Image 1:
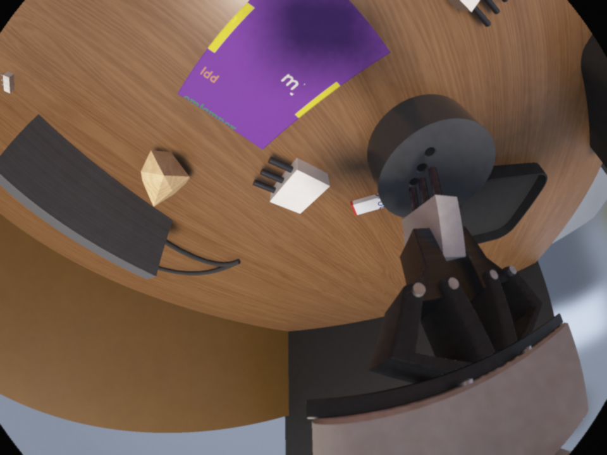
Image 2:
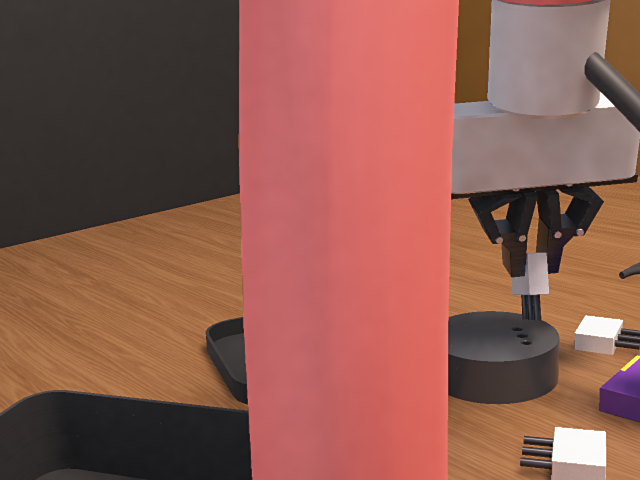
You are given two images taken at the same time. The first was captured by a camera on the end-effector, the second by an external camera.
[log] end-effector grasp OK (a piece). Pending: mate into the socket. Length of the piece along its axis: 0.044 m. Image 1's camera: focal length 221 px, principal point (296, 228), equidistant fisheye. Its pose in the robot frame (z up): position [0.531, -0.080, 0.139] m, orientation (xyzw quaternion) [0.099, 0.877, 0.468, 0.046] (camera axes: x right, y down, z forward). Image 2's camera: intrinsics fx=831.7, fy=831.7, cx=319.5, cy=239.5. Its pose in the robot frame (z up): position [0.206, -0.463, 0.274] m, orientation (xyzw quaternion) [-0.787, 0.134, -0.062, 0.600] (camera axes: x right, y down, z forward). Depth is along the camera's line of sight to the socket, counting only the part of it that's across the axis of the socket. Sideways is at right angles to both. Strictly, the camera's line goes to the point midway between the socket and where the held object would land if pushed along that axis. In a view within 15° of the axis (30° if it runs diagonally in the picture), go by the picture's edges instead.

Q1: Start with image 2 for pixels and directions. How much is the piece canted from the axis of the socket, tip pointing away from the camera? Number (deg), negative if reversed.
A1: -19

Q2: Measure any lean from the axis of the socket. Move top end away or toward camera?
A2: toward

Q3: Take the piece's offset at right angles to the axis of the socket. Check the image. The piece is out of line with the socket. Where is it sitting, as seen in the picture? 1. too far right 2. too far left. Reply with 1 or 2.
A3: 1

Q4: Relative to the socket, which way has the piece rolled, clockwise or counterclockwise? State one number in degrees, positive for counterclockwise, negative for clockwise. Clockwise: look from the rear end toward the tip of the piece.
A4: +4

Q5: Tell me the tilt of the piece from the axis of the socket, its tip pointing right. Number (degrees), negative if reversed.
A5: +4
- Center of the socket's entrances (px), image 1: (422, 168)
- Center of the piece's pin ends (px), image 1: (421, 179)
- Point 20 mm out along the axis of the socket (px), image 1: (435, 193)
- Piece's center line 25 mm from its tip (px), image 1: (429, 224)
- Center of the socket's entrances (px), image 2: (521, 335)
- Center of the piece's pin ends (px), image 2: (531, 319)
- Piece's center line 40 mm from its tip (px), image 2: (528, 260)
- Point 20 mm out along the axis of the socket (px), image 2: (521, 308)
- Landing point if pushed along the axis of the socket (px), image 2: (531, 335)
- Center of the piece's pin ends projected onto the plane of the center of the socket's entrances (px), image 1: (414, 165)
